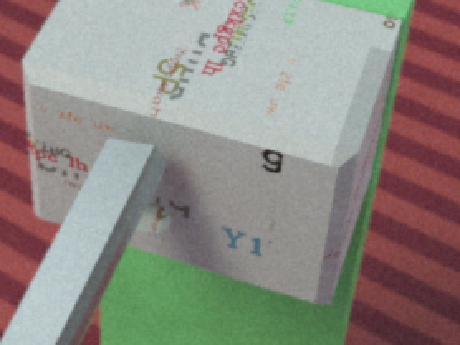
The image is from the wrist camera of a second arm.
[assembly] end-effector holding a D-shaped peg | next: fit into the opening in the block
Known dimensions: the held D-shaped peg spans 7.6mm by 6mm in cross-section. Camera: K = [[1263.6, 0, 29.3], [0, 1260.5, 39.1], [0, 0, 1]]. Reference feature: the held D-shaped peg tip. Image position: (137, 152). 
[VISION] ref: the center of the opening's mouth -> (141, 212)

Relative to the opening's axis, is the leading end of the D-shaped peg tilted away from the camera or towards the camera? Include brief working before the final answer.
Leading end at (137, 152)
20 mm back along its center line: (65, 293)
If it were straight, that would be at (72, 283)
The difference has a component of 14.1 px away from the camera
At about 4.9 px/mm, that's 14.1 / 4.9 = 2.9 mm
Its tail end leans asin(2.9 / 20) = 8° that way, so its leading end points towards the camera
Final answer: Towards

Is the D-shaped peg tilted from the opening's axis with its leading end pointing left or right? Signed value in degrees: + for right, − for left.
+1

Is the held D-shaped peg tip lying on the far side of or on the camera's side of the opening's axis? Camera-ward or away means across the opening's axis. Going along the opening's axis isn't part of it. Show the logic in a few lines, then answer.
Leading end at (137, 152), opening at (141, 212)
Gap along the axis ≈ 2.3 mm
Pushed straight in, it lands at (143, 138)
Its miss has a component of 66.5 px towards the camera
Scale that way ≈ 4.96 px/mm
Offset = 66.5 / 4.96 = 13.4 mm
Final answer: Camera's side

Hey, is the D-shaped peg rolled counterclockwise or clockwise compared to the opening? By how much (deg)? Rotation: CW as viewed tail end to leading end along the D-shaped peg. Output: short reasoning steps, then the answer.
Across its leading end, its midline runs from (109, 148) to (165, 156)
Matched to the opening, that would run from (107, 142) to (167, 162)
So it's rolled about 16° counterclockwise
Final answer: Counterclockwise, 16°

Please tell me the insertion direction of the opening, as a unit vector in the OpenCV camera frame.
[0.40, -0.65, 0.65]

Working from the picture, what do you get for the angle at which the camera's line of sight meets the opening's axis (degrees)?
54°

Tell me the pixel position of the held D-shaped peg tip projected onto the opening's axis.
(135, 225)

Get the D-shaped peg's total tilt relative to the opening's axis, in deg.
8°
